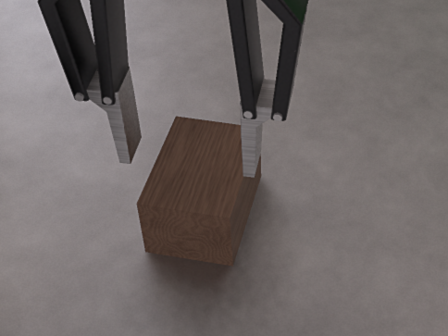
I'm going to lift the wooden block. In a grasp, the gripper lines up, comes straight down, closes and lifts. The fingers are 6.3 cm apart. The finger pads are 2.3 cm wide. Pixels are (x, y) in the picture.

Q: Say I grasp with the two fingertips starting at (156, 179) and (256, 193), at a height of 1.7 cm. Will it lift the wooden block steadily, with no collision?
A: Yes.
